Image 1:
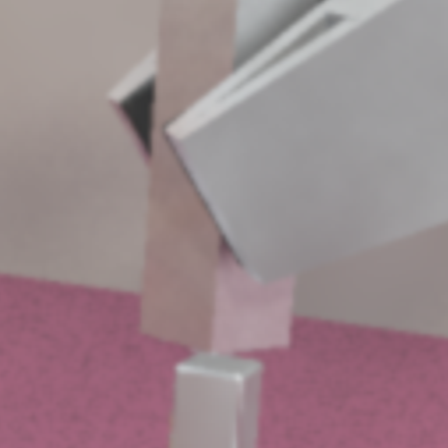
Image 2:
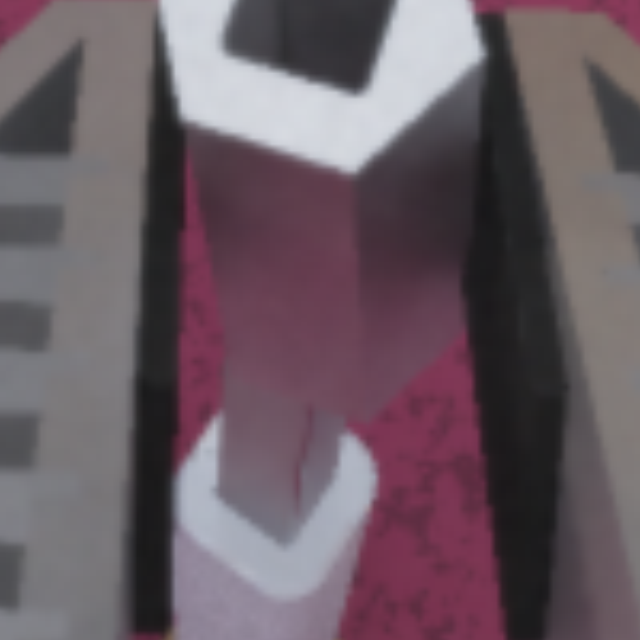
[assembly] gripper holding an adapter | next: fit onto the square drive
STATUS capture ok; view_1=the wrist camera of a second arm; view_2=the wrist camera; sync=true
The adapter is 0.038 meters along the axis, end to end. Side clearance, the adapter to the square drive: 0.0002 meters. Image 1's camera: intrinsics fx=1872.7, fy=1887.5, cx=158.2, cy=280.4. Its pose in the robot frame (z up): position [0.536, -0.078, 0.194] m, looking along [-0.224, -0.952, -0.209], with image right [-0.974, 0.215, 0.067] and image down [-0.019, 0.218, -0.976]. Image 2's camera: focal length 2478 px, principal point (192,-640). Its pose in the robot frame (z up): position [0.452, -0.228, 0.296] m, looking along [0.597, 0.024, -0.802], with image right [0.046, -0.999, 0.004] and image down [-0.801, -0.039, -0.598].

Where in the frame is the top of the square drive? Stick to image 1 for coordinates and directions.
(219,362)

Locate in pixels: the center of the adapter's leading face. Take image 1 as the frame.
(215,329)

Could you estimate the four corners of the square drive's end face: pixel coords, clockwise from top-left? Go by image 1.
(173,365), (197,350), (264,360), (242,376)

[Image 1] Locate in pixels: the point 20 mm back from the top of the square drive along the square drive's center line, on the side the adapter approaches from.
(236,137)

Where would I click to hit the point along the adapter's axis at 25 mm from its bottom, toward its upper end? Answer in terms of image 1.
(237,49)

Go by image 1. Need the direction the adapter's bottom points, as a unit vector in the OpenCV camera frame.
[-0.06, 0.96, 0.28]

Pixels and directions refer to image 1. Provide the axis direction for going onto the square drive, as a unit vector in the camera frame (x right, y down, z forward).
[-0.07, 0.98, 0.21]

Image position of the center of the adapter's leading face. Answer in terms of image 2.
(335,285)

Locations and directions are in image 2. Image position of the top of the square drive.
(300,298)

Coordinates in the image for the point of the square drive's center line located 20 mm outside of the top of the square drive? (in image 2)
(316,180)

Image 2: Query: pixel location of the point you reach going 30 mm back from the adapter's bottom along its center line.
(319,74)

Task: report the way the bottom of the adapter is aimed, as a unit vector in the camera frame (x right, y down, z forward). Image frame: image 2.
[0.07, 0.61, 0.79]

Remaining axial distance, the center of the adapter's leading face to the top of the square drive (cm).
0.26 cm

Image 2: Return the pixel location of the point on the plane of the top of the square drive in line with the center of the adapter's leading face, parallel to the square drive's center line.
(333,299)

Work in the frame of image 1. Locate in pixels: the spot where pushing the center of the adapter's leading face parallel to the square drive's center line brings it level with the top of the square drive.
(213,357)

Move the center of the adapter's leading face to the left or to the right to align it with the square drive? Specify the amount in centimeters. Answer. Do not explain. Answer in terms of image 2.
Left, 0.18 cm

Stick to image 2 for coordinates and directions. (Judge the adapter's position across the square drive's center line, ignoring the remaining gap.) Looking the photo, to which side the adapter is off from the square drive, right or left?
Right

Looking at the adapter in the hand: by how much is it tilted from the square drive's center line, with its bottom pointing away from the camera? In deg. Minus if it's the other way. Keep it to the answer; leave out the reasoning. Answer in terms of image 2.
-1

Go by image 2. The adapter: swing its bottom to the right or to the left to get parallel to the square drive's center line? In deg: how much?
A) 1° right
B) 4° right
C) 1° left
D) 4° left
D

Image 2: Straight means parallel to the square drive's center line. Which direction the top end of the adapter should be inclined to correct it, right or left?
It should be inclined to the right.

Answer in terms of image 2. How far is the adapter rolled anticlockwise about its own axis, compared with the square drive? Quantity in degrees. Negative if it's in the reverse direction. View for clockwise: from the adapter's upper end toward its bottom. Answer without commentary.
16
